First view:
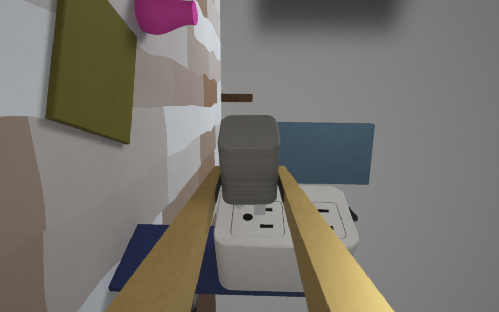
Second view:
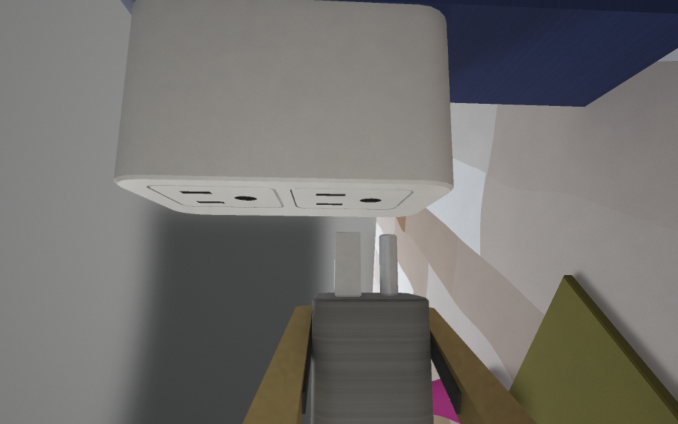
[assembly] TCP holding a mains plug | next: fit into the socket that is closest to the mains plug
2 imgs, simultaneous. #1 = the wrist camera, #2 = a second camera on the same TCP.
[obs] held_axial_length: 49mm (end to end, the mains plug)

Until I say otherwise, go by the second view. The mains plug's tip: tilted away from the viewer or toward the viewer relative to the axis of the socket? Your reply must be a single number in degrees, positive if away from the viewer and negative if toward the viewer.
0
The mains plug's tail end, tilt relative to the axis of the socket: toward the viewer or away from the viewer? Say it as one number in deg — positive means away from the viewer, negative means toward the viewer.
0
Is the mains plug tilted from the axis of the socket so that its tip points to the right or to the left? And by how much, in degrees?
0°
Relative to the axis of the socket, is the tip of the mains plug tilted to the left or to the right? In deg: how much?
0°
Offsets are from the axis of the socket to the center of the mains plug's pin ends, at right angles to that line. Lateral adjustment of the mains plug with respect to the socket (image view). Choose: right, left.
Left
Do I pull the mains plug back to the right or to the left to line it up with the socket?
left
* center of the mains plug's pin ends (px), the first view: (249, 206)
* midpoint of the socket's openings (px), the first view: (257, 217)
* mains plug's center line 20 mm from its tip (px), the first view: (249, 178)
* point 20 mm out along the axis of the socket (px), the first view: (258, 191)
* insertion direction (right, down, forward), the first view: [0.00, 0.82, 0.58]
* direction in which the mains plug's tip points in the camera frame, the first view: [0.01, 0.82, 0.58]
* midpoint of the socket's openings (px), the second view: (348, 200)
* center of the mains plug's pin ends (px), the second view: (365, 234)
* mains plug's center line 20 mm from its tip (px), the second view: (366, 312)
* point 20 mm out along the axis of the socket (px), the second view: (348, 275)
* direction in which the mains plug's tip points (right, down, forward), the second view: [0.00, -0.99, 0.16]
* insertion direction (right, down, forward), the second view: [0.01, -0.99, 0.16]
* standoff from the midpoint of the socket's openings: 9 mm
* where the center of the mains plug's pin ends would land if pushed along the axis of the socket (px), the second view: (365, 200)
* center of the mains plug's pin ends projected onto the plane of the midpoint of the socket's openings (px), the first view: (250, 217)
